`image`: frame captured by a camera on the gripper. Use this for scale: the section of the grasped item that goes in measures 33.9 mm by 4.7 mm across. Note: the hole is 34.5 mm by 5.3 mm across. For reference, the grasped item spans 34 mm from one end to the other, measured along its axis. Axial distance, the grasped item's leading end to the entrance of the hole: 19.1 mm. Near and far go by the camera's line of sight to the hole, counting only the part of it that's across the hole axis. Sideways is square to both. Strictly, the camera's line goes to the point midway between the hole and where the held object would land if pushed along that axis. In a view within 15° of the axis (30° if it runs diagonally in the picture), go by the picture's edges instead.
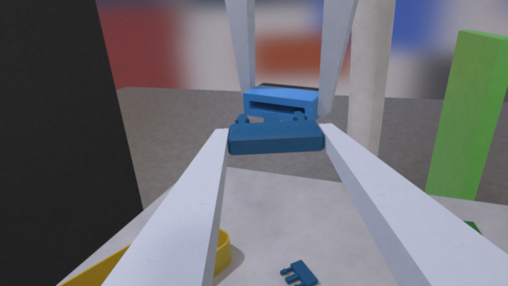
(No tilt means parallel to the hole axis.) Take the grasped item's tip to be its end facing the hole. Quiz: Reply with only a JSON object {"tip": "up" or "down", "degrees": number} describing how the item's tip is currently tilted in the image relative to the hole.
{"tip": "up", "degrees": 17.3}
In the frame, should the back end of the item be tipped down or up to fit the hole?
up
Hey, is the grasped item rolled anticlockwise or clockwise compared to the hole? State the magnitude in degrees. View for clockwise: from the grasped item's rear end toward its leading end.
0.0 deg
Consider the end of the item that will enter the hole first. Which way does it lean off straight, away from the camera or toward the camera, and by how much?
Away from the camera, 27.3°
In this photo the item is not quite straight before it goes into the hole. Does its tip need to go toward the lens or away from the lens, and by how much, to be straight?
Toward the lens, 27.3°
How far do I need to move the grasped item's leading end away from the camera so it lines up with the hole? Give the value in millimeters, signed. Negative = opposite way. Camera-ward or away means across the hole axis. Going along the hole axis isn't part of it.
7.0
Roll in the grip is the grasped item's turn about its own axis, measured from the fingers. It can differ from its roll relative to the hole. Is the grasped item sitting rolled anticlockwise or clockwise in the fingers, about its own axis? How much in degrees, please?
0.0 deg
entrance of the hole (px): (275, 108)
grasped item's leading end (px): (270, 117)
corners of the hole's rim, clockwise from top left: (249, 100), (305, 108), (304, 117), (249, 109)
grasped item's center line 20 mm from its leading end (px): (273, 132)
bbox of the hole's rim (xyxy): [249, 100, 305, 117]
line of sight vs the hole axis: 33.3 deg
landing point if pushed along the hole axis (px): (286, 104)
